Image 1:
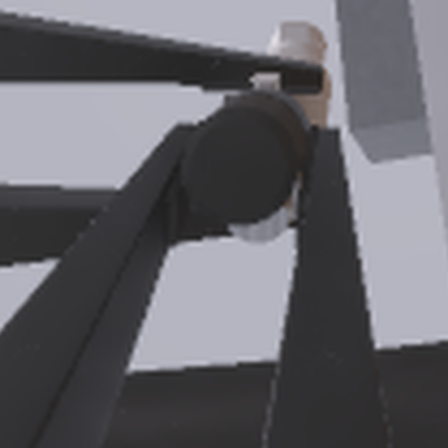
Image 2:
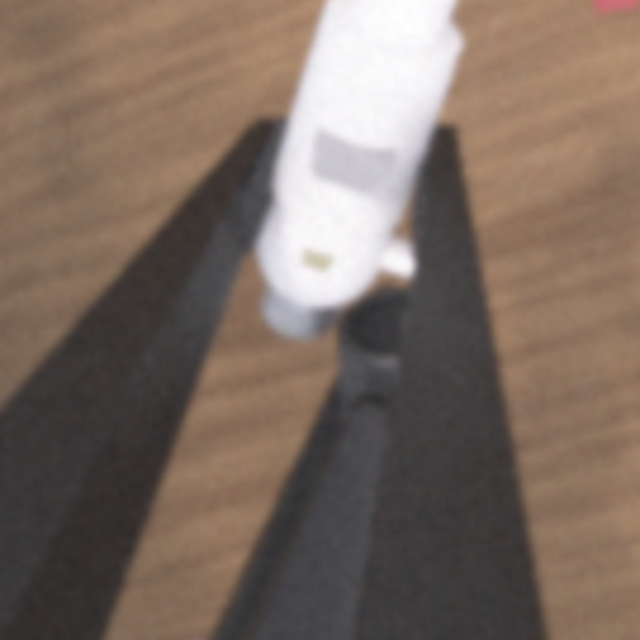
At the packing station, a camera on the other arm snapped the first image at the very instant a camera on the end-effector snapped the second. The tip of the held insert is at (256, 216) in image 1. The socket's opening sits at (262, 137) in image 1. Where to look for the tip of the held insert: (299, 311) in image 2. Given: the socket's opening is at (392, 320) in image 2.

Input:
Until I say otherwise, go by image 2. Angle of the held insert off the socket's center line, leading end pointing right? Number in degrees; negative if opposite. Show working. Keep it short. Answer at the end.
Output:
Leading end at (299, 311)
30 mm back along its center line: (362, 121)
If it were straight, that would be at (281, 110)
The difference has a component of 80.2 px right
At about 7.77 px/mm, that's 80.2 / 7.77 = 10.3 mm
Its tail end leans asin(10.3 / 30) = 20° that way, so its leading end points left
Answer: -20
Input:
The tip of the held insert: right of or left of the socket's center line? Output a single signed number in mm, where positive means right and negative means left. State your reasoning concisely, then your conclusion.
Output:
Leading end at (299, 311), socket at (392, 320)
Gap along the axis ≈ 2.4 mm
Pushed straight in, it lands at (300, 326)
Its miss has a component of 92.8 px left
Scale that way ≈ 7.36 px/mm
Offset = 92.8 / 7.36 = 12.6 mm
Answer: -12.6
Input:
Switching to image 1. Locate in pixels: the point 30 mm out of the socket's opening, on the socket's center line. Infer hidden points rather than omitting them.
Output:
(283, 111)
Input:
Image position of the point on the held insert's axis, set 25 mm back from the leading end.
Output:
(276, 136)
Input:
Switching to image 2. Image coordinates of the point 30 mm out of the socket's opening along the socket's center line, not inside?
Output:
(379, 122)
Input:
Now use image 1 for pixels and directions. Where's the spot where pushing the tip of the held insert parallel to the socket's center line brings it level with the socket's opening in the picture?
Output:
(254, 220)
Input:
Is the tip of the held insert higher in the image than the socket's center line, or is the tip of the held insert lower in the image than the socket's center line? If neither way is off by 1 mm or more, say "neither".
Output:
lower
